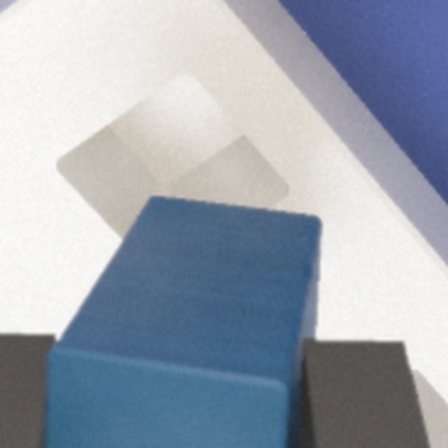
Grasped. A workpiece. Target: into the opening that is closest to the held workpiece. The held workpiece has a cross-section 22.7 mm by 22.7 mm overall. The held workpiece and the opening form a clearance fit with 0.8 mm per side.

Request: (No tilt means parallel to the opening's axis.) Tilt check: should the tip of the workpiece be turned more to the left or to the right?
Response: left
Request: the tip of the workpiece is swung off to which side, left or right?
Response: right
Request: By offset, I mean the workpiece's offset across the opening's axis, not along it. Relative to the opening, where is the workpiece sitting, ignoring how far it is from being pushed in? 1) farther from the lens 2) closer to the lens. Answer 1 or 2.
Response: 1
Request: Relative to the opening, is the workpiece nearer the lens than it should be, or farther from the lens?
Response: Farther
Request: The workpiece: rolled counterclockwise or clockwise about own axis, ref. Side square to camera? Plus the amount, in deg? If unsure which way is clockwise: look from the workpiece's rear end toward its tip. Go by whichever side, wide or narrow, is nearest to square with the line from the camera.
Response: counterclockwise, 16.5°
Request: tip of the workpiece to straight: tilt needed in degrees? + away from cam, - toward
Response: -14.7°
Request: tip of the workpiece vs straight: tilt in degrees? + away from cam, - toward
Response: +14.7°
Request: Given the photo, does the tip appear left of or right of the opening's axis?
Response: right
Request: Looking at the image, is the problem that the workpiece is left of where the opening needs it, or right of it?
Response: It's right of it.
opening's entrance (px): (172,178)
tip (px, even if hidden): (230,289)
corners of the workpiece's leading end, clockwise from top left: (151,196), (320,217), (311,384), (144,359)
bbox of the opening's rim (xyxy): [49, 69, 295, 279]
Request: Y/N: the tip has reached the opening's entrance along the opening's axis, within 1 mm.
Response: no
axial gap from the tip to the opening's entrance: 15 mm
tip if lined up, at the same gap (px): (169,245)
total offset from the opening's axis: 10 mm
